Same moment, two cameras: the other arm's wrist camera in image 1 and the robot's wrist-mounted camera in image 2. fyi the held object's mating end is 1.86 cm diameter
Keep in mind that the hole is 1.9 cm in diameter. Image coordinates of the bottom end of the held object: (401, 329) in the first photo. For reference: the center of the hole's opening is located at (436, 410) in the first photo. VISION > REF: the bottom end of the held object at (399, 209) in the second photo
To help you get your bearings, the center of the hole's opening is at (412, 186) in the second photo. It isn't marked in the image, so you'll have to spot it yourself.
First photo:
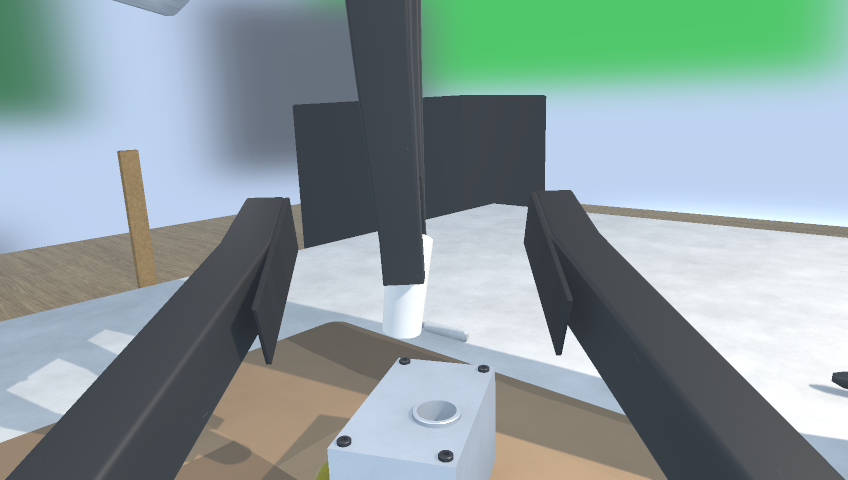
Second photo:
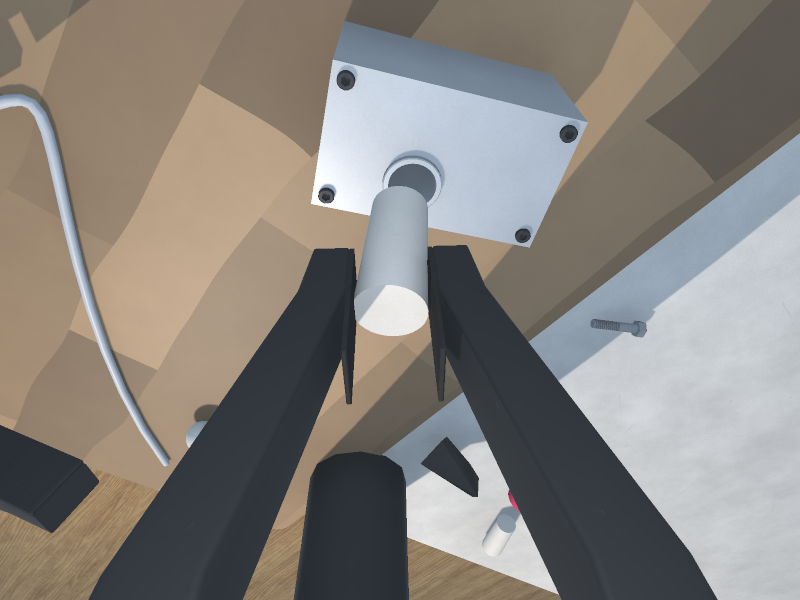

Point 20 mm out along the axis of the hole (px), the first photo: (435, 371)
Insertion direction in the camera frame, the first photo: [0.03, 0.97, 0.23]
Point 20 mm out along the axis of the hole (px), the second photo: (413, 212)
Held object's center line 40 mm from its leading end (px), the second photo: (390, 303)
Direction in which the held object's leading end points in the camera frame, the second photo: [0.05, -0.72, 0.69]
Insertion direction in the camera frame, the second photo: [-0.02, -0.63, 0.78]
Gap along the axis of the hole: 42.9 mm
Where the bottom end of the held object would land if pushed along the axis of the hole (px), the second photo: (398, 151)
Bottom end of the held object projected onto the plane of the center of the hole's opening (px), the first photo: (405, 416)
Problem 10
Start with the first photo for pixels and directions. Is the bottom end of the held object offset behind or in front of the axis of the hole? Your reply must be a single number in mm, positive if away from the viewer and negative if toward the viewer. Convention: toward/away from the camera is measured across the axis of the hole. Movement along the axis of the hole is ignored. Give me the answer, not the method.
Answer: -4.2
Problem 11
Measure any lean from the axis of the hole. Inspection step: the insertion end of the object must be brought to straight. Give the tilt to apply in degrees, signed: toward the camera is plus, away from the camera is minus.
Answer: 4.7°
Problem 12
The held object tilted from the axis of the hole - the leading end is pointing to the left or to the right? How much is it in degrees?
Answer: Left, 7.2°
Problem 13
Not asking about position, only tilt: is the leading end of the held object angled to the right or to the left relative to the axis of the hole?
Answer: Left
